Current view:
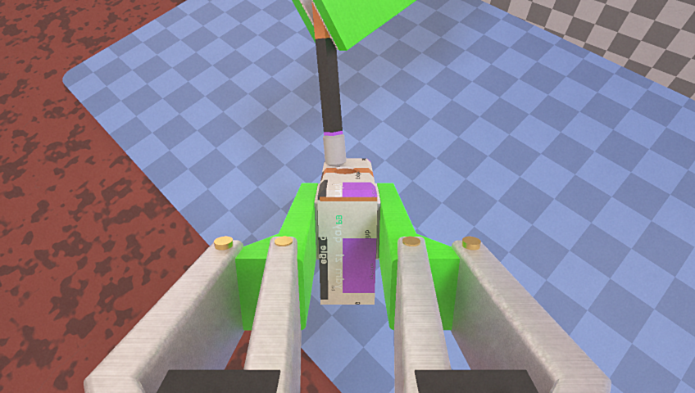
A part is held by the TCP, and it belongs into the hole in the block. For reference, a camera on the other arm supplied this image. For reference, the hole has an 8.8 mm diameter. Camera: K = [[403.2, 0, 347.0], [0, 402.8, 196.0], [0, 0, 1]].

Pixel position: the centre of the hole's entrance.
[345, 170]

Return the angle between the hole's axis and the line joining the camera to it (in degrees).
73

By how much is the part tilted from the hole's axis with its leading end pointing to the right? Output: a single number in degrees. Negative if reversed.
4

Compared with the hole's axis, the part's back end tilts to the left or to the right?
left

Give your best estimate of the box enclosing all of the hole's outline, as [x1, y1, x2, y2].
[333, 166, 356, 173]

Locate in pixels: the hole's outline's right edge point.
[356, 170]

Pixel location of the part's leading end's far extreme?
[336, 162]

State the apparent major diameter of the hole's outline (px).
23

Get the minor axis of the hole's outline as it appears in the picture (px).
7

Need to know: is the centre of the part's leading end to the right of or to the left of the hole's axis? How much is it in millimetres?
3.5 mm left

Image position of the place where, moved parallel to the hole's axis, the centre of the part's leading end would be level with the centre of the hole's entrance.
[335, 165]

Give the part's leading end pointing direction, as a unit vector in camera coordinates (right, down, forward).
[0.07, 0.94, 0.34]

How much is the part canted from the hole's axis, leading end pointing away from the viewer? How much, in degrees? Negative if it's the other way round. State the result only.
-1

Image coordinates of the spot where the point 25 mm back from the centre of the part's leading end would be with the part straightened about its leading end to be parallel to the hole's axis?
[335, 99]

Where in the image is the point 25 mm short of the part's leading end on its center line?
[330, 99]

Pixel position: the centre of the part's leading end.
[335, 164]

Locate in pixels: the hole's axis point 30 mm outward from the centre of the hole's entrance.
[345, 88]

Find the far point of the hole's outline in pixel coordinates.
[345, 166]

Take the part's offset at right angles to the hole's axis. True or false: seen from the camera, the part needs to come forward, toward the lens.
True

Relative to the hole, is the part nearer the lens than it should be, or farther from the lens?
Farther
